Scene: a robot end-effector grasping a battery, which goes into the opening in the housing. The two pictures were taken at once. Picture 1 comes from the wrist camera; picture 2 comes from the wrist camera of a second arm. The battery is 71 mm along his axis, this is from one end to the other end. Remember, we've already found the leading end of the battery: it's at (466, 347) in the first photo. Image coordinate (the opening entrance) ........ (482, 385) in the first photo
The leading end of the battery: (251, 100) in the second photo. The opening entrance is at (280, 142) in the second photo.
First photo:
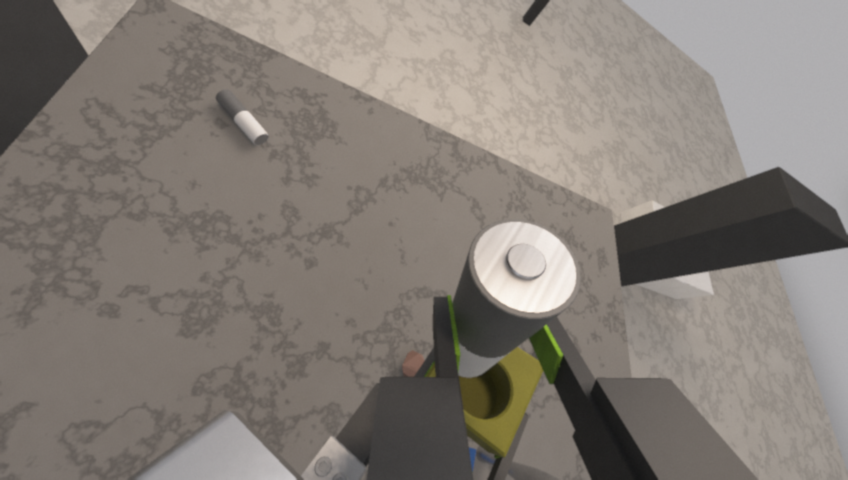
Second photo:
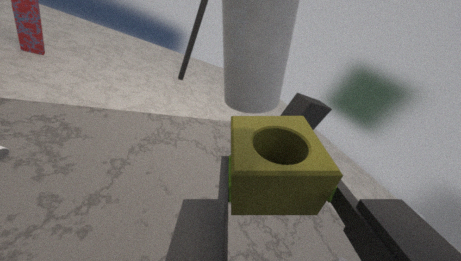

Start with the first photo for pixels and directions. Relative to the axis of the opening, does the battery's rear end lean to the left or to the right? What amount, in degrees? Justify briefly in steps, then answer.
Leading end at (466, 347)
50 mm back along its center line: (498, 301)
If it were straight, that would be at (498, 301)
The difference has a component of 0.1 px to the left
At about 4.08 px/mm, that's 0.1 / 4.08 = 0.0 mm
Its rear end leans asin(0.0 / 50) = 0° that way
Answer: 0 deg
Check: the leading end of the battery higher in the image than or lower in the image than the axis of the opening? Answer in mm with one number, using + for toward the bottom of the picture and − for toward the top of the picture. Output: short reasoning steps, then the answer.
Leading end at (466, 347), opening at (482, 385)
Gap along the axis ≈ 18.2 mm
Pushed straight in, it lands at (460, 357)
Its miss has a component of 28.6 px toward the top of the picture
Scale that way ≈ 2.54 px/mm
Offset = 28.6 / 2.54 = 11.3 mm
Answer: -11.3
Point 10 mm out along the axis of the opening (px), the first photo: (487, 382)
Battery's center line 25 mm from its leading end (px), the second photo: (257, 23)
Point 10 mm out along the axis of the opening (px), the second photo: (284, 123)
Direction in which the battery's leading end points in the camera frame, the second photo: [0.00, 0.80, 0.60]
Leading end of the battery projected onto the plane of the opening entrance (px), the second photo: (248, 136)
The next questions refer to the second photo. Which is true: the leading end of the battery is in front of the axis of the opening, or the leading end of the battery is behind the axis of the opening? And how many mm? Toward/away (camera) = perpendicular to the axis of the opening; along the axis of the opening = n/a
Behind, 0.6 mm
